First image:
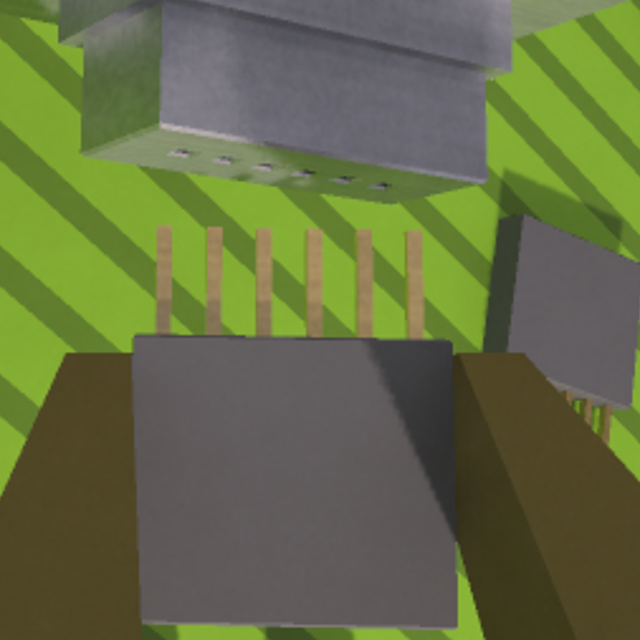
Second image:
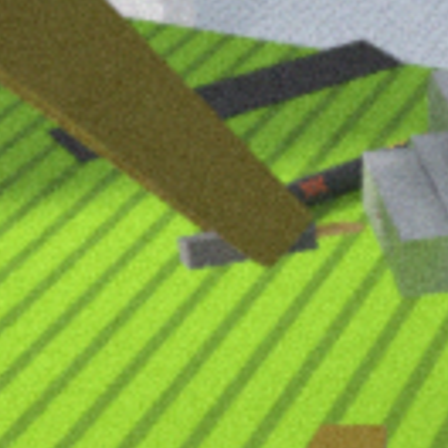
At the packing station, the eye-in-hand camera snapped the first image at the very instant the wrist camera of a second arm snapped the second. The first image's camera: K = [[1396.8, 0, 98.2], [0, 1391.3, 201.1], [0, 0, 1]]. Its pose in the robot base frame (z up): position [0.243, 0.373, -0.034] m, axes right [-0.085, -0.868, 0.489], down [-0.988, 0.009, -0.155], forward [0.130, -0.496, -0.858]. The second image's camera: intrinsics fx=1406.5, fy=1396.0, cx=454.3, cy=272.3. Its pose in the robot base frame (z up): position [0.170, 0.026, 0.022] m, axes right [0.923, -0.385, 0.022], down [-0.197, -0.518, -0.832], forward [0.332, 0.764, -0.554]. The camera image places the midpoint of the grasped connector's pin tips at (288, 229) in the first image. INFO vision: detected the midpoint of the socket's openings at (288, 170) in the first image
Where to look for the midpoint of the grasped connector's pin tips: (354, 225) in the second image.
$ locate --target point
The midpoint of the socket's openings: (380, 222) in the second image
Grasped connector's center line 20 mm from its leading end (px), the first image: (289, 426)
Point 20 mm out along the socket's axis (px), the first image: (287, 364)
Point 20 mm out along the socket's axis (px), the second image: (294, 233)
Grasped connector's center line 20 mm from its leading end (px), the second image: (267, 239)
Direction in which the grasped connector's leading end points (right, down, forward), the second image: [0.96, -0.17, 0.24]
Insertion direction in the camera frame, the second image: [0.97, -0.13, 0.23]
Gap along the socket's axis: 6.2 mm
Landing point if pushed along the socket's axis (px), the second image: (380, 222)
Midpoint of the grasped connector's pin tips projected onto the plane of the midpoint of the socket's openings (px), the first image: (289, 170)

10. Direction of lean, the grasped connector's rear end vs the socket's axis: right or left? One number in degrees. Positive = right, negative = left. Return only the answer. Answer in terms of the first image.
0.4

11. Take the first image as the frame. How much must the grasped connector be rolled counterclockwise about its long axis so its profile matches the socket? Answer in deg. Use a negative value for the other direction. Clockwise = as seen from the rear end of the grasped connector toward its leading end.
-29.4

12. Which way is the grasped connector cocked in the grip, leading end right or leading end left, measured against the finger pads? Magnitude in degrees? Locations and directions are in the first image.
1.1 degrees right

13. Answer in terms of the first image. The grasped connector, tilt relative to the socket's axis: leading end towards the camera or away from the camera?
Towards

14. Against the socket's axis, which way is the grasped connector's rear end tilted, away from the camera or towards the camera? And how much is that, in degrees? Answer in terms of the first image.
2.4 degrees away

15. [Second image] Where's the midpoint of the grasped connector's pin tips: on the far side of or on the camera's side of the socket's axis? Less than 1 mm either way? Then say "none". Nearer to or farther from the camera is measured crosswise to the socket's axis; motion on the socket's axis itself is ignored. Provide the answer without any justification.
none
